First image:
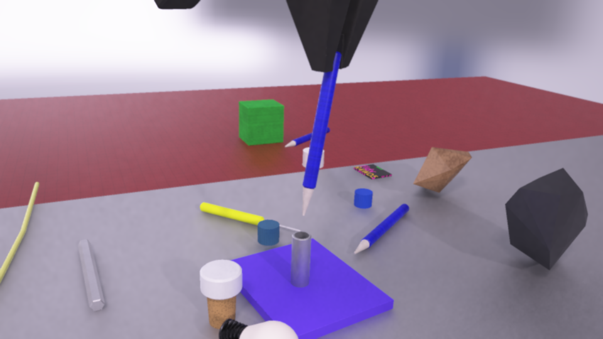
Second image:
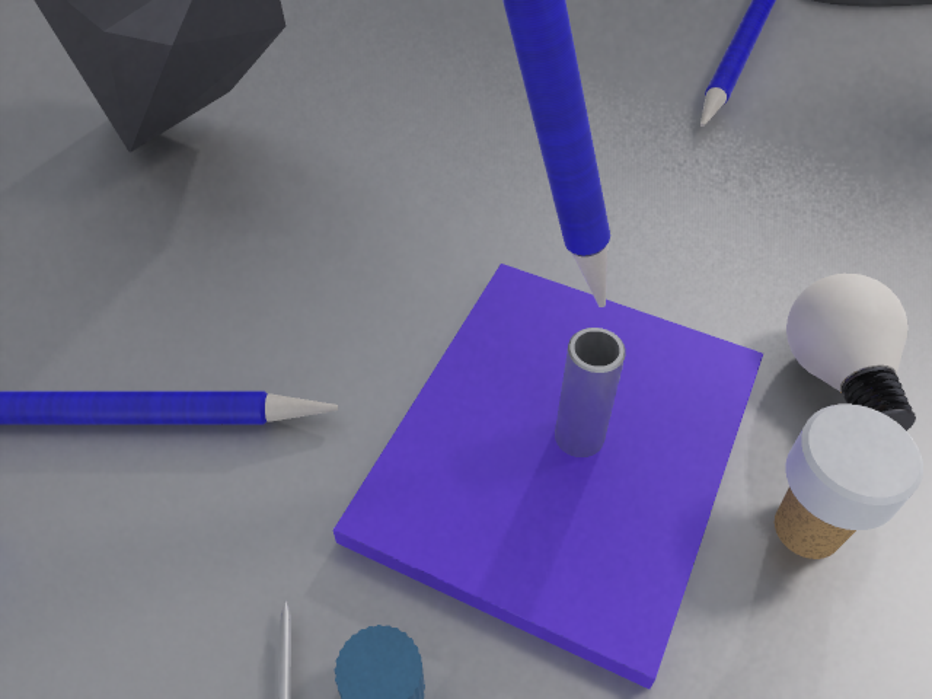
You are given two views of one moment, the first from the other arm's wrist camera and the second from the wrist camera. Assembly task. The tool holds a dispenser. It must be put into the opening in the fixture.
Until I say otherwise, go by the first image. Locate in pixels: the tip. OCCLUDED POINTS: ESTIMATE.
(303, 215)
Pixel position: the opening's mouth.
(301, 235)
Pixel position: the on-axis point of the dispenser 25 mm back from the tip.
(311, 172)
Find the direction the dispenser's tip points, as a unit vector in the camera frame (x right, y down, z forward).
[-0.18, 0.98, 0.12]
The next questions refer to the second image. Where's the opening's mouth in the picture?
(596, 348)
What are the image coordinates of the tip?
(602, 304)
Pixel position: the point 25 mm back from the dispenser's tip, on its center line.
(579, 202)
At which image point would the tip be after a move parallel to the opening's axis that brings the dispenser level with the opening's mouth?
(593, 347)
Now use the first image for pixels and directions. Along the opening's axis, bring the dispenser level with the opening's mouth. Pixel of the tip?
(302, 235)
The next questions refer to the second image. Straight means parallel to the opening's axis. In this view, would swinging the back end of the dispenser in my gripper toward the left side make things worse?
Yes
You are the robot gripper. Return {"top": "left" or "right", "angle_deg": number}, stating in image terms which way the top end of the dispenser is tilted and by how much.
{"top": "left", "angle_deg": 15}
